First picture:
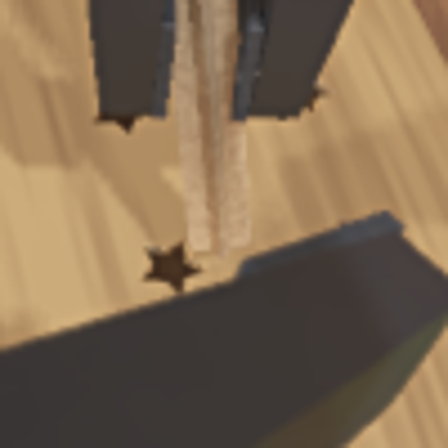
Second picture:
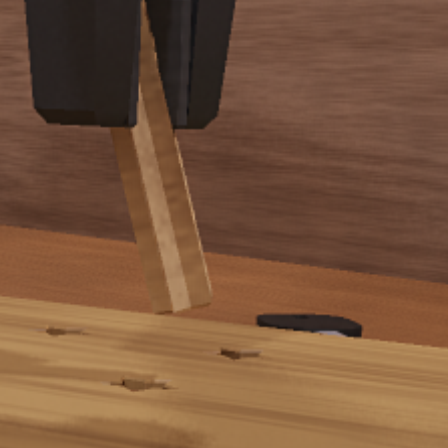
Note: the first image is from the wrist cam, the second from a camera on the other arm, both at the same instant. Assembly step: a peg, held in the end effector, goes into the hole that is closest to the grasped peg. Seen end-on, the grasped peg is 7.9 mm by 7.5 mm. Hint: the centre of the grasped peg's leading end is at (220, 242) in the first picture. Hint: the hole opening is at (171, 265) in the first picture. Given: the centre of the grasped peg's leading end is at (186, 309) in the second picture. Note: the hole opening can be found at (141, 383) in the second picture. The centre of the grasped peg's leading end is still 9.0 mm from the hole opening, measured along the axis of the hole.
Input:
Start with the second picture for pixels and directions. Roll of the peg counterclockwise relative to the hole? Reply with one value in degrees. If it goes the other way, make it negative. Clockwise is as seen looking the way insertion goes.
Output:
-12
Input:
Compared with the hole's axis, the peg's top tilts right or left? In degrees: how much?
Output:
16° left
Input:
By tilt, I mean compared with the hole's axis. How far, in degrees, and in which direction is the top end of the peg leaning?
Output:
16° to the left
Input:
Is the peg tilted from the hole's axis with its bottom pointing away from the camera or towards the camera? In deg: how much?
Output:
1° towards
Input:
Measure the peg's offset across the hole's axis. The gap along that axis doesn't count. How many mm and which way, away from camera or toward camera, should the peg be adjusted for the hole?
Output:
2.6 mm toward the camera.
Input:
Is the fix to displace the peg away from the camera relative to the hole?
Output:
No
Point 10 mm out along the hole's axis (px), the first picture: (178, 222)
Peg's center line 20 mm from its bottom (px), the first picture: (210, 119)
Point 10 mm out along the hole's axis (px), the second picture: (144, 301)
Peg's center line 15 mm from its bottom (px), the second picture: (158, 188)
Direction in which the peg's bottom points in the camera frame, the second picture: [0.23, 0.97, 0.10]
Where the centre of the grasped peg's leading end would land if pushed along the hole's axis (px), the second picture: (183, 381)
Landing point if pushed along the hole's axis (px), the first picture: (211, 280)
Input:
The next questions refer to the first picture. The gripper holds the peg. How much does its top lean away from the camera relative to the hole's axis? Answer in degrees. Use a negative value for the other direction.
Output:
11
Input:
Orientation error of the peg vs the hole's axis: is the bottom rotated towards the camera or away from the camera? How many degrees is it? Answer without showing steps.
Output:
11° towards
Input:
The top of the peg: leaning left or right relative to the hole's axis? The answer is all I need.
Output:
Left
